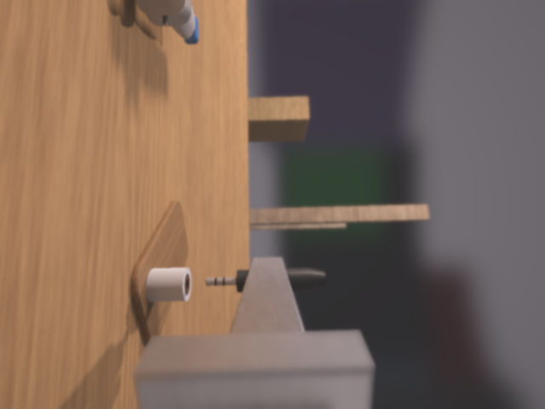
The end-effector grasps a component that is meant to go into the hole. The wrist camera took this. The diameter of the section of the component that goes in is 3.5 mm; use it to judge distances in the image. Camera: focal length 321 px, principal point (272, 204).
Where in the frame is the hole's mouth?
(187, 284)

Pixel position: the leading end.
(205, 282)

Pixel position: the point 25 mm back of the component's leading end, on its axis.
(262, 280)

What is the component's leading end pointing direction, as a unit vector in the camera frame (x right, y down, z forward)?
[-1.00, 0.02, -0.01]

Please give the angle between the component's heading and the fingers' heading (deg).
90

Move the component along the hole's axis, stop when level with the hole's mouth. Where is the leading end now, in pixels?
(188, 282)

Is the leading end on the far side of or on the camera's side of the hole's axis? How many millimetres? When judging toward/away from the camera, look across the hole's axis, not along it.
2 mm to the far side

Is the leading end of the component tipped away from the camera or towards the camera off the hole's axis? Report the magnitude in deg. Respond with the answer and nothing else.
0 degrees

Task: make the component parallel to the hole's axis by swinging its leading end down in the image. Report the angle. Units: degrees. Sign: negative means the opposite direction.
0

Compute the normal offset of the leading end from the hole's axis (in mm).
2
